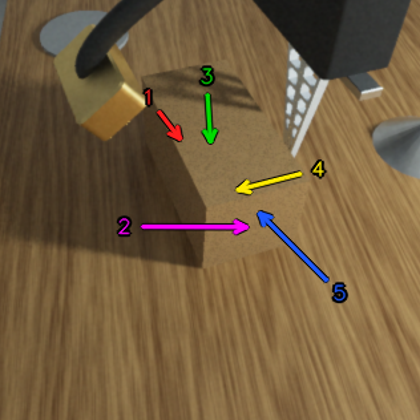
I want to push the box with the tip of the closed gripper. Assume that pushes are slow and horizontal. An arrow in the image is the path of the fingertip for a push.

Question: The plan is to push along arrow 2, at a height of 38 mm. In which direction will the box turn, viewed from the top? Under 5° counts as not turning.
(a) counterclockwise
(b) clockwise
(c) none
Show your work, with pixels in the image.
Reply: The push goes from (142, 226) to (246, 227).
In the image, it goes mostly right.
The center of mass is at (215, 156). Projected to the push's height, it's at (215, 149).
The push's line passes below the center of mass.
Pushing right, below the center of mass, turns it counterclockwise.
Answer: a
